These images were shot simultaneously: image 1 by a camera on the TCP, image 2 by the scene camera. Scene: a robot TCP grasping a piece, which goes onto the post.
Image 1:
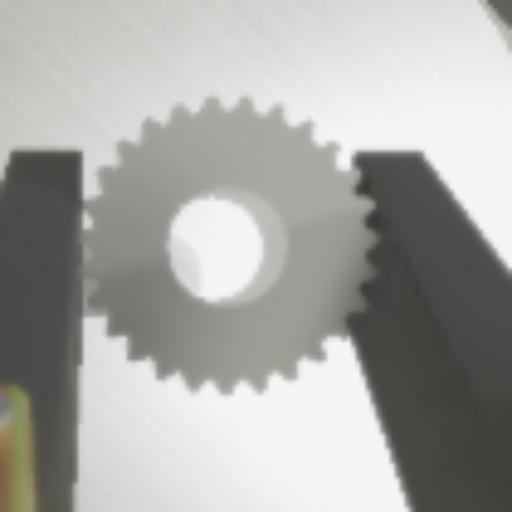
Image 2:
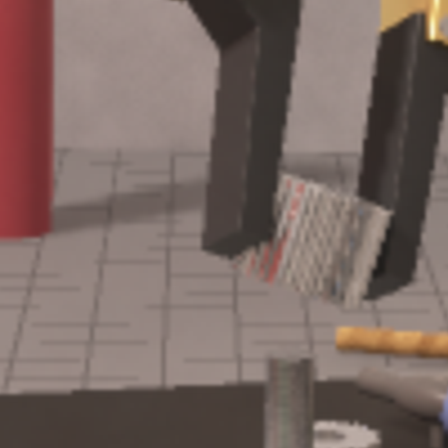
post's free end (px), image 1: x=162, y=277
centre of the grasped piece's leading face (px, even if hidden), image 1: x=210, y=248
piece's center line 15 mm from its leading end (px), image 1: x=224, y=246
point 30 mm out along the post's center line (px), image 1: x=296, y=273
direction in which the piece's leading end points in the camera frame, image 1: [0.00, -0.01, 1.00]
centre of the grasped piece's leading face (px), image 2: x=297, y=287
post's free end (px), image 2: x=290, y=353
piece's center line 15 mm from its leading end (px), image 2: x=323, y=209
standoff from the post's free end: 13.0 mm
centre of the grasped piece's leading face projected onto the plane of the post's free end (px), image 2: x=296, y=356
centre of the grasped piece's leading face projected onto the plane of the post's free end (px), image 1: x=159, y=252
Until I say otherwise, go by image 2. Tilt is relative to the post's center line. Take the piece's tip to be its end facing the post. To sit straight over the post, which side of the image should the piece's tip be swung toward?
Right
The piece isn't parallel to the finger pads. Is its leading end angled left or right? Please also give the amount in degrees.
0°
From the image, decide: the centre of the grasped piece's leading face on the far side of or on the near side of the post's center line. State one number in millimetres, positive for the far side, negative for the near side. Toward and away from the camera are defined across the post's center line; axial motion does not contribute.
-2.3
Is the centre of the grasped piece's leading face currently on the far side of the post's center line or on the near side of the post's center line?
near side
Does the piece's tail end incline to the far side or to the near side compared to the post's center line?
far side
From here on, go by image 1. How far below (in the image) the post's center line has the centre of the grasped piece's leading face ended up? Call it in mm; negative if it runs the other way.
-2.5
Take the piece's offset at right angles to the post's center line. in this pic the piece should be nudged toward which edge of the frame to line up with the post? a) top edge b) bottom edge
b
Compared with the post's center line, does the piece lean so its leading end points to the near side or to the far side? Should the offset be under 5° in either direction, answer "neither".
far side
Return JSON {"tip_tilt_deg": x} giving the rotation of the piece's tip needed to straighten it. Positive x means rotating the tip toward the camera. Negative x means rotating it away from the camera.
{"tip_tilt_deg": 19}
